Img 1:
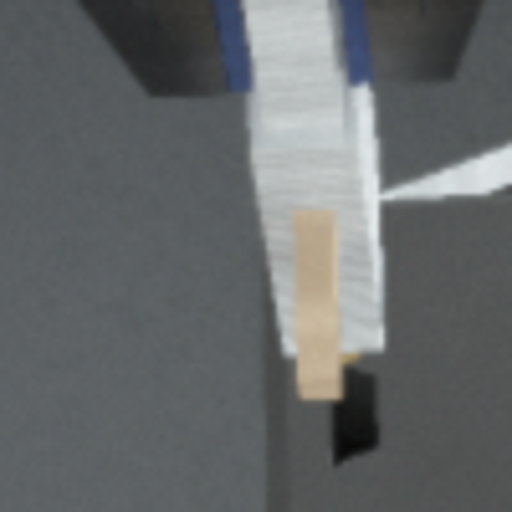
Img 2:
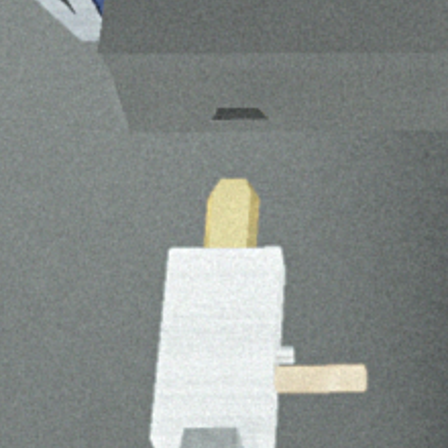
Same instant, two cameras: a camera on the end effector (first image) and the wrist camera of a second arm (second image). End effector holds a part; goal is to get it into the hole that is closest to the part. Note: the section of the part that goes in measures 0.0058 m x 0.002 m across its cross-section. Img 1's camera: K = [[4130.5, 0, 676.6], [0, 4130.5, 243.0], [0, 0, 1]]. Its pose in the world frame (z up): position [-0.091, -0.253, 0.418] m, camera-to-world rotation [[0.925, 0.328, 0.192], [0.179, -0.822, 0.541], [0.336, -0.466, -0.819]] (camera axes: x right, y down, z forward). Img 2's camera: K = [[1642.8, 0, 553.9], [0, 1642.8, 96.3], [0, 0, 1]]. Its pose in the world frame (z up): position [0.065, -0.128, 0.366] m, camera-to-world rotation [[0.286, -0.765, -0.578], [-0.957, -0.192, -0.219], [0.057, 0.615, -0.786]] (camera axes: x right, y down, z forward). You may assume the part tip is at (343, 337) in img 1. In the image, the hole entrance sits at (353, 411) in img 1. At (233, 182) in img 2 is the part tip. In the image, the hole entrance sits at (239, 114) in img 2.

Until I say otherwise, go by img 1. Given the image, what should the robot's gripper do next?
It's lined up and straight, so guide it straight in.
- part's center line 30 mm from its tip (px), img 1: (304, 58)
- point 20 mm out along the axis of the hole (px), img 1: (330, 244)
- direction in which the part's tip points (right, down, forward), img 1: [-0.01, 0.48, 0.88]
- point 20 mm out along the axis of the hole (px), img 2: (227, 266)
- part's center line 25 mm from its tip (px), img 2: (217, 385)
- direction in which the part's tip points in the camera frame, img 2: [-0.04, -0.84, 0.54]
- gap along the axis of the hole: 0.0092 m
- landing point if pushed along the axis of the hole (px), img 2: (239, 114)
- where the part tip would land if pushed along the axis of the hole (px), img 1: (353, 411)
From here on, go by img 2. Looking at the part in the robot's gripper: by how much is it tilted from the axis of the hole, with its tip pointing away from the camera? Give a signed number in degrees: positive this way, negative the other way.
0
